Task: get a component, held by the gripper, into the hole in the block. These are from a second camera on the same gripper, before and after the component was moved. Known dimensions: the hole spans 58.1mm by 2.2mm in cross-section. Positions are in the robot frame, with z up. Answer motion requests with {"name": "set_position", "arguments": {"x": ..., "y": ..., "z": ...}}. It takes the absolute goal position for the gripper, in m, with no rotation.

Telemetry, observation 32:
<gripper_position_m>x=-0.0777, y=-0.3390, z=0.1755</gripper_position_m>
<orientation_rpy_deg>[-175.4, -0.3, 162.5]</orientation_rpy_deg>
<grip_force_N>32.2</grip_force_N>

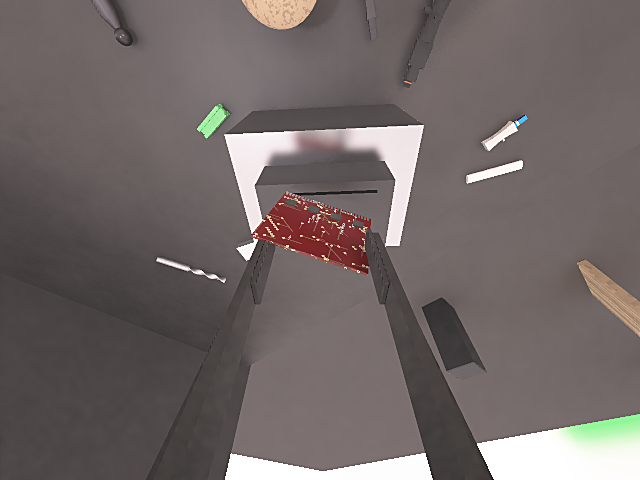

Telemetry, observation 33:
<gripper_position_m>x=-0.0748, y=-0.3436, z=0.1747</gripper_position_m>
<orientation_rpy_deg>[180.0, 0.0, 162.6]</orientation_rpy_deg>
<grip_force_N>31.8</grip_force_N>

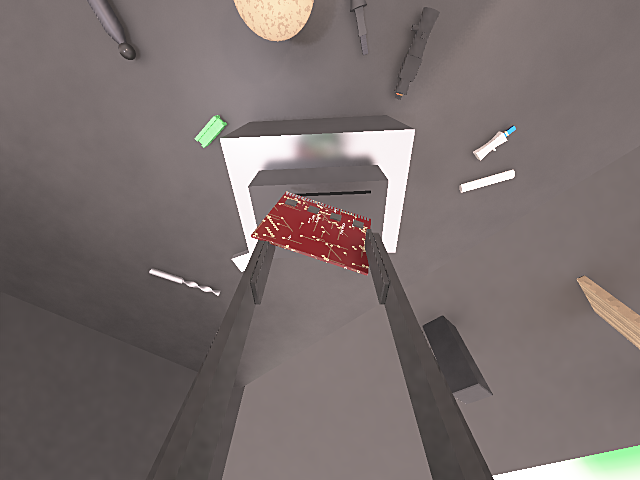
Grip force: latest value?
31.8 N
